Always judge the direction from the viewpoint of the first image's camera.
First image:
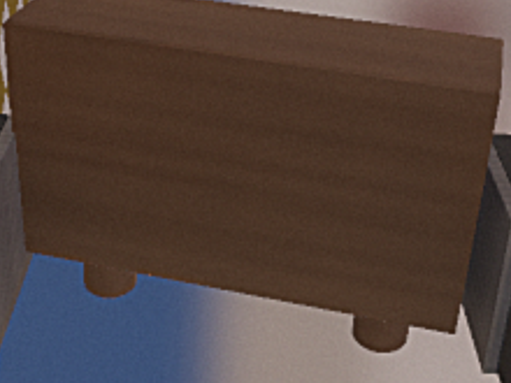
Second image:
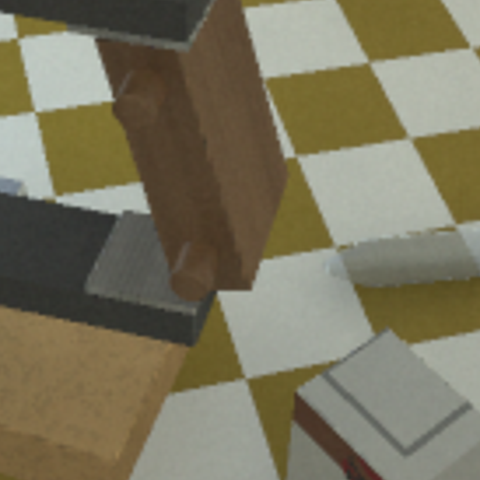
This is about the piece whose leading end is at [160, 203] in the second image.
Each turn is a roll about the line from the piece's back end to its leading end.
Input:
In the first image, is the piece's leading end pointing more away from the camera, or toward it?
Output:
away
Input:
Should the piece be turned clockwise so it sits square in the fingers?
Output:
no
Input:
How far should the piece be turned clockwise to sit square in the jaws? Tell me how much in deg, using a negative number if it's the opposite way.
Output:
-14
